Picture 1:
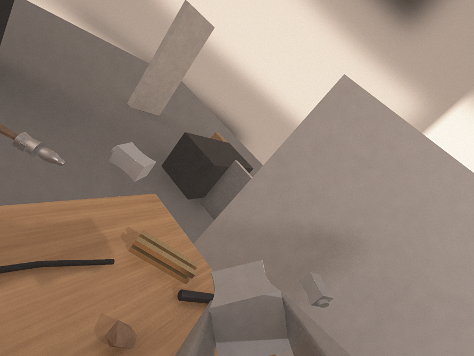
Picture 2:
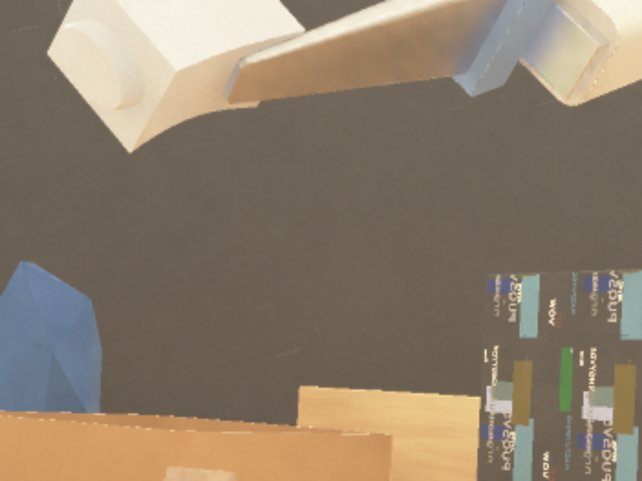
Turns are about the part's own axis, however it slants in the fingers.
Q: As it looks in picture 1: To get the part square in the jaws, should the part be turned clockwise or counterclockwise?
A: Clockwise
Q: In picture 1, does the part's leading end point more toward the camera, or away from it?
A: Away
